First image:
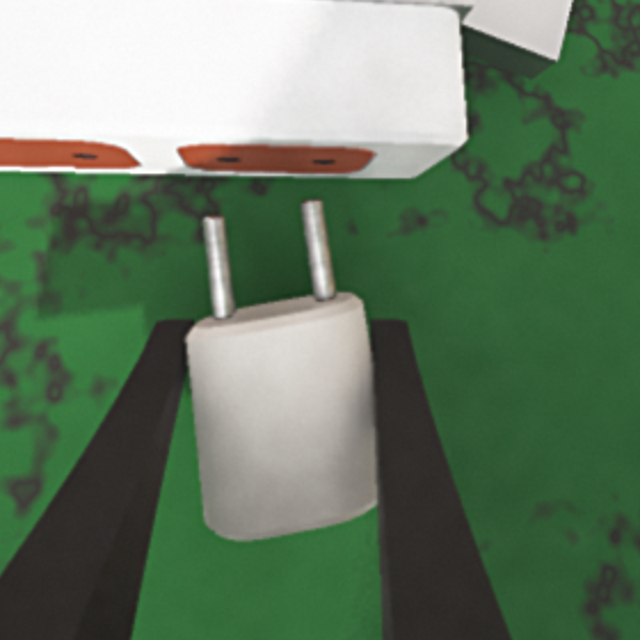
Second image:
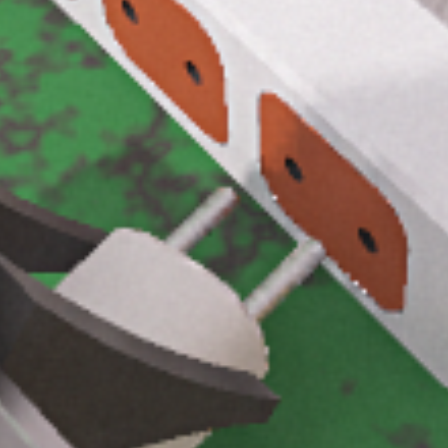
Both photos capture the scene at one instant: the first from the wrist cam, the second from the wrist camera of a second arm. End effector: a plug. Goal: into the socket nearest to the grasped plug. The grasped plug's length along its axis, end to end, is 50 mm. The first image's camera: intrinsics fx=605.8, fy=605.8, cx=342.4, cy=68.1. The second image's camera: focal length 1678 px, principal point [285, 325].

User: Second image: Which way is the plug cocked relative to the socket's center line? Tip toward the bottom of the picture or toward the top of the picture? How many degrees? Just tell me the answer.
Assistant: 11° up
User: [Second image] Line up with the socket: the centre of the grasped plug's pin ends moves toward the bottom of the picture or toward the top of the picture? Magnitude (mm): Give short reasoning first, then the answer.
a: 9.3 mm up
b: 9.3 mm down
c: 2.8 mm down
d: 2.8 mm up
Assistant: Tip at [274, 219], socket at [330, 204]
Gap along the axis ≈ 9.6 mm
Pushed straight in, it lands at [320, 190]
Its miss has a component of 17.2 px toward the top of the picture
Scale that way ≈ 6.17 px/mm
Offset = 17.2 / 6.17 = 2.8 mm
Final answer: c
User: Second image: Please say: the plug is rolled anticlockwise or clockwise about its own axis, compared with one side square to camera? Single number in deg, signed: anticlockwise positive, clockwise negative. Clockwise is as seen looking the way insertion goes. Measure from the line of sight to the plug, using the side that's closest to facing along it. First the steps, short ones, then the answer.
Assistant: Across its tip, its midline runs from [222, 189] to [328, 252]
Square to the camera, that would run from [223, 168] to [324, 271]
So it's rolled about 35° anticlockwise
Final answer: +35
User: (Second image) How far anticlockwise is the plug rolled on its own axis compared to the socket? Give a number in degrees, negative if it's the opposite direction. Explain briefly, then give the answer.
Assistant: Across its tip, its midline runs from [222, 189] to [328, 252]
Matched to the socket, that would run from [220, 183] to [329, 257]
So it's rolled about 7° anticlockwise
Final answer: +7
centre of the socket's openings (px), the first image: [276, 160]
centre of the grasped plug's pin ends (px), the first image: [262, 208]
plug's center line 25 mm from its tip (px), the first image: [280, 345]
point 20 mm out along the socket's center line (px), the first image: [273, 265]
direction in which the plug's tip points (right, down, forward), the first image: [-0.17, -0.96, 0.24]
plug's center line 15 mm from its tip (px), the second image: [211, 281]
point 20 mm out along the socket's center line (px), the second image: [232, 267]
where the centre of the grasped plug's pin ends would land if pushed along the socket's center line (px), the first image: [264, 159]
